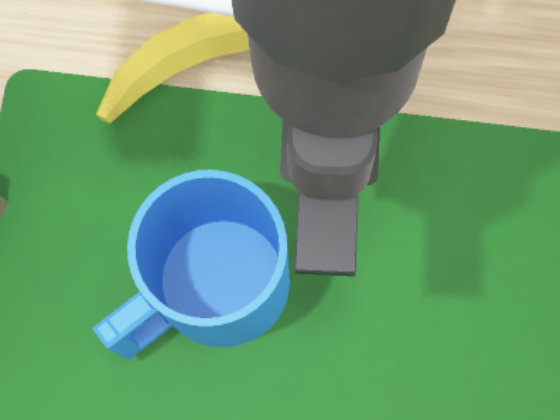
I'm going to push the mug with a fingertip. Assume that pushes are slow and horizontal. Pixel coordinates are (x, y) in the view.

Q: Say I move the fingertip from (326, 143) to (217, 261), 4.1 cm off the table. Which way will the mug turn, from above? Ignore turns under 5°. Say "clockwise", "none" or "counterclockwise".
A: none
